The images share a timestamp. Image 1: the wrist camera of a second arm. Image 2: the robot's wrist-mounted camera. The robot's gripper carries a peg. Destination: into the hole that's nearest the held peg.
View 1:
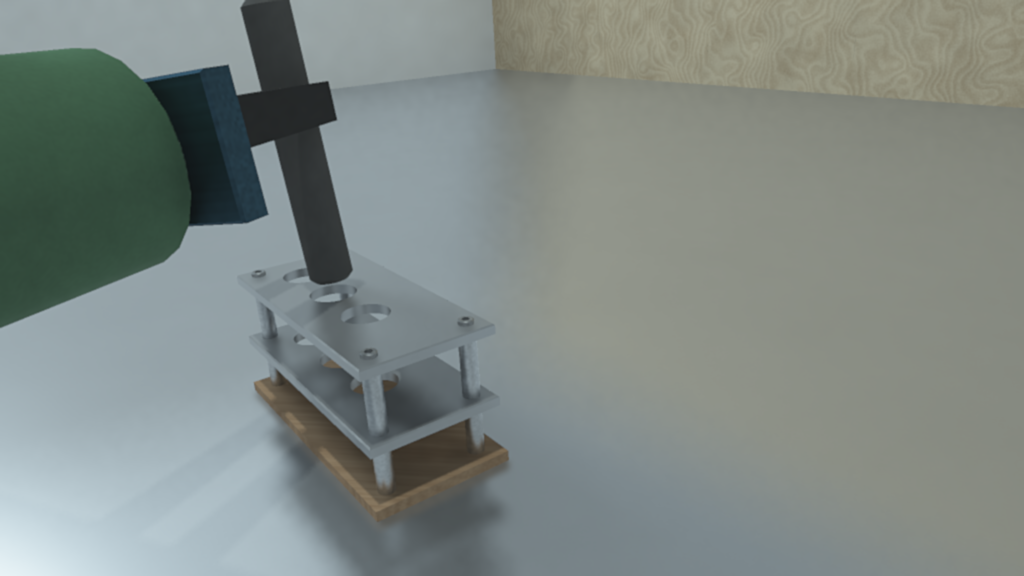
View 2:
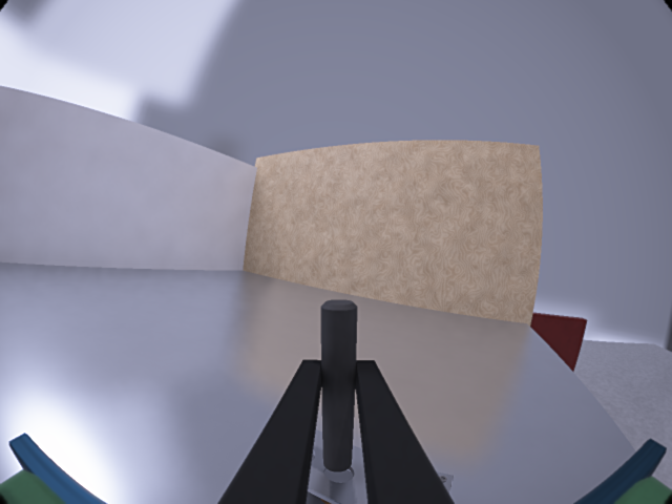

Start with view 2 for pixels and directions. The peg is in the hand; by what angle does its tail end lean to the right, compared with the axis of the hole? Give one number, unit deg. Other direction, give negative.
-7

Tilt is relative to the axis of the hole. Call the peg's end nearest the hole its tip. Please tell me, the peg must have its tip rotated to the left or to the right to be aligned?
To the left.

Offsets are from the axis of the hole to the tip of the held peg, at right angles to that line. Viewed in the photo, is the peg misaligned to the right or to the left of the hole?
Left

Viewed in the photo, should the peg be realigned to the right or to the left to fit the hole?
Right

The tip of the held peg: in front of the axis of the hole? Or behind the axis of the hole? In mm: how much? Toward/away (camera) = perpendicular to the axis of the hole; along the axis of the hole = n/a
2 mm behind
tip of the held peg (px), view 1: (332, 279)
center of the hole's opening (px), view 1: (333, 292)
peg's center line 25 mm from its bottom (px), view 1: (312, 197)
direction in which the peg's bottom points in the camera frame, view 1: [0.15, 0.93, 0.32]
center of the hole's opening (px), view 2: (339, 472)
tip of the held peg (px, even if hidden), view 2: (337, 464)
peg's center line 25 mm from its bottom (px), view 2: (338, 426)
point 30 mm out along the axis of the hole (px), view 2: (348, 427)
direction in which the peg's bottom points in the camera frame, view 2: [-0.01, 1.00, 0.00]
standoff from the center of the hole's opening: 4 mm
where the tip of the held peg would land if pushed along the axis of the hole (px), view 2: (336, 469)
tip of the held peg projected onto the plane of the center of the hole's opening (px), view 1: (334, 290)

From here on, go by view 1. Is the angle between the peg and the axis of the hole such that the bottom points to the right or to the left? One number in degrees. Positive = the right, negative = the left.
5

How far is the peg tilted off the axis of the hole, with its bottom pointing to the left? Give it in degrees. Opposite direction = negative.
-5
